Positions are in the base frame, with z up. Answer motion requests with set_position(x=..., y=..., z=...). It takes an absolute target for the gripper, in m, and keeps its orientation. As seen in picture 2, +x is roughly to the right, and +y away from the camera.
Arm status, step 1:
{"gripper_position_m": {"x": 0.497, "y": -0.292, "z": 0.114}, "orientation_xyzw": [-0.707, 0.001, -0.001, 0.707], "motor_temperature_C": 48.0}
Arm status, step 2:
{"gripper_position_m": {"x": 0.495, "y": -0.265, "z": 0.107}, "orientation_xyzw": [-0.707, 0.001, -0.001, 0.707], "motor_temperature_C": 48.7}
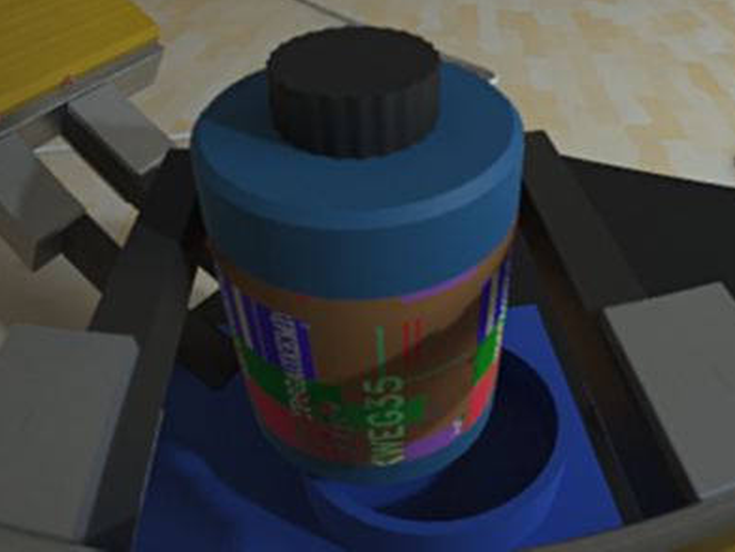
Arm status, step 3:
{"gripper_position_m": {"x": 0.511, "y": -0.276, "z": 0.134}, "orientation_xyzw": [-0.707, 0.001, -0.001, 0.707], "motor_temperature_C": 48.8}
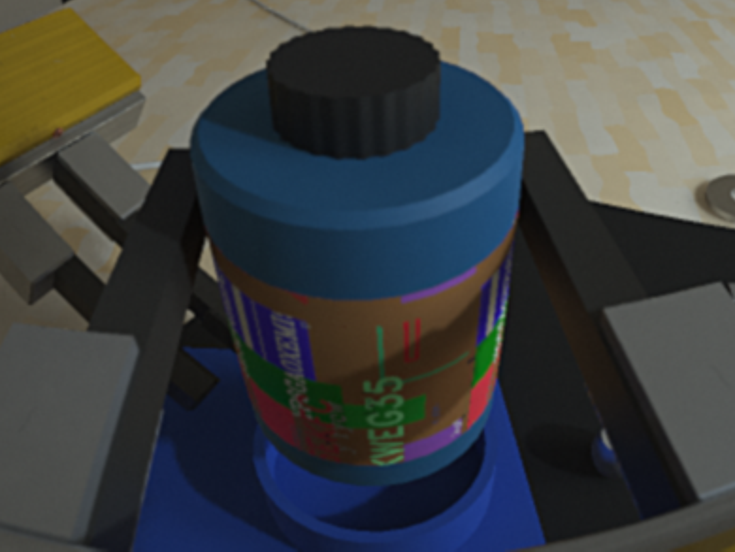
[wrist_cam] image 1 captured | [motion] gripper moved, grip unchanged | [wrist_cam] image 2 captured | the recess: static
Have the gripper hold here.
set_position(x=0.511, y=-0.276, z=0.134)

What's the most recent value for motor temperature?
48.8 C

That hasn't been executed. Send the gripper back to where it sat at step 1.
set_position(x=0.497, y=-0.292, z=0.114)
